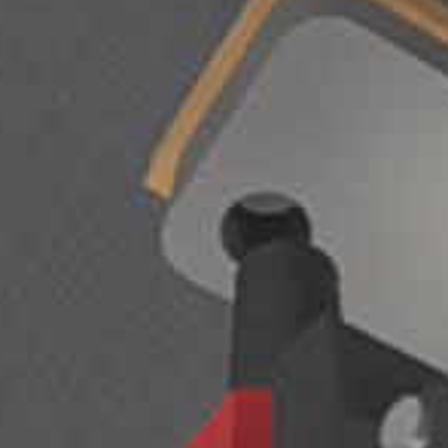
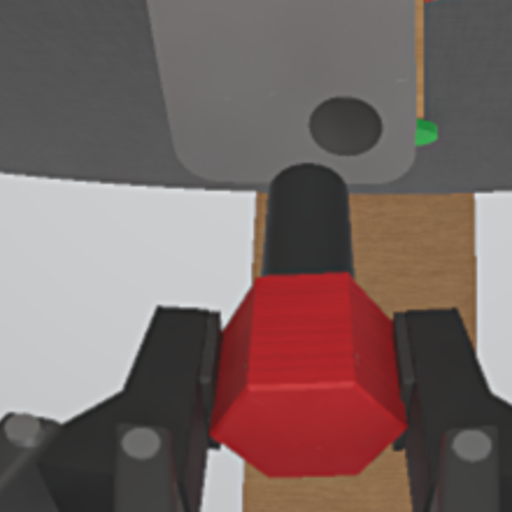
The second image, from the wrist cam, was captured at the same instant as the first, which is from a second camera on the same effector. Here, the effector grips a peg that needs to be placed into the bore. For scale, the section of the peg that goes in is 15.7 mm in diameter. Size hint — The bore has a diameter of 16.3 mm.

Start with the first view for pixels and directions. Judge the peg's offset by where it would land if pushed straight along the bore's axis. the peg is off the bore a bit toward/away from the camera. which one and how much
toward, 4.8 mm
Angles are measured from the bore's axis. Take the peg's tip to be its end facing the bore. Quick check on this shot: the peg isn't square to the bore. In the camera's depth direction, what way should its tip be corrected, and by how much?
Away from the camera, 7°
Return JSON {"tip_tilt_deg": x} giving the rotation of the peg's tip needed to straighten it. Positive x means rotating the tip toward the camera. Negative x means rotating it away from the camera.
{"tip_tilt_deg": -7}
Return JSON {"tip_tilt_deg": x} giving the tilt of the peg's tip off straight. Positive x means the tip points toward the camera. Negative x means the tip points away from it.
{"tip_tilt_deg": 7}
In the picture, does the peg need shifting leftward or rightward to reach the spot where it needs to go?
It needs shifting leftward.
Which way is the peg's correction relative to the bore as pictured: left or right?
Left
